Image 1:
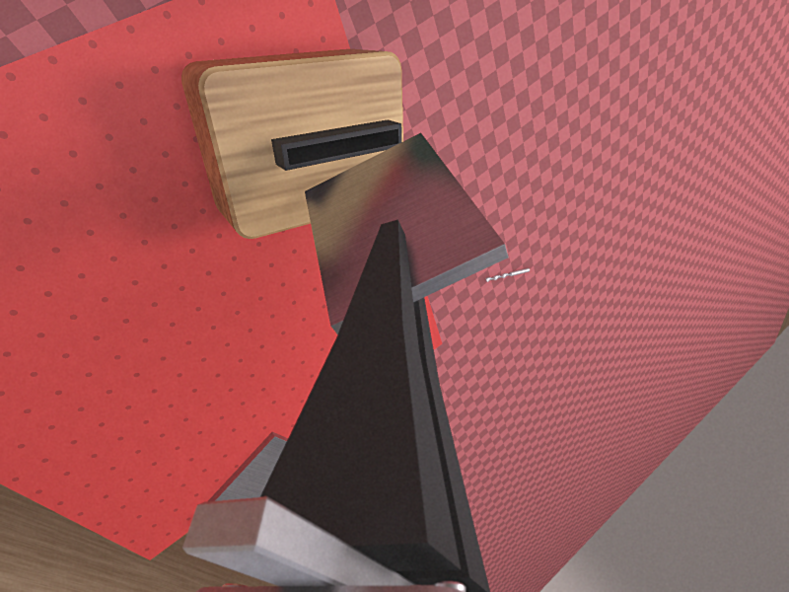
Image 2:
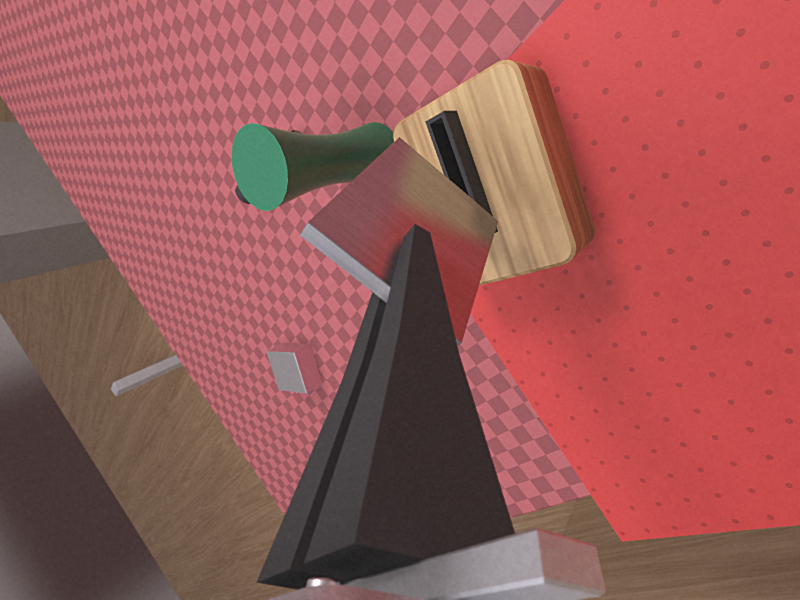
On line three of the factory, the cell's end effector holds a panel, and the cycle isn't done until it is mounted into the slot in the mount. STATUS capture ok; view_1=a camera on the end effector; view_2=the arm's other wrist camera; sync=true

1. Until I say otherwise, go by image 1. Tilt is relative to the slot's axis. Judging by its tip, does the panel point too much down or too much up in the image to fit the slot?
up
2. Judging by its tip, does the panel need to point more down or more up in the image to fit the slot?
down
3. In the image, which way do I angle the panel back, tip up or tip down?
Tip down
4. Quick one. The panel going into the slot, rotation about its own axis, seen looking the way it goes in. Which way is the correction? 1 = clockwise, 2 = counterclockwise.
1
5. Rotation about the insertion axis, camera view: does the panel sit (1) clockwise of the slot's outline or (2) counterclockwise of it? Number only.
2
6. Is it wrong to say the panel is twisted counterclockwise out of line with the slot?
No
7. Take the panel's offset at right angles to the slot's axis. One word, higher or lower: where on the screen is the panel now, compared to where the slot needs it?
lower
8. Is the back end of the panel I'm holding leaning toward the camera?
Yes.
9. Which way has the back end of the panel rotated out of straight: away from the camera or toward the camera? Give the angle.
Toward the camera, 11°
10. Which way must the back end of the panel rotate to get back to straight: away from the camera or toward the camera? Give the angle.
Away from the camera, 11°
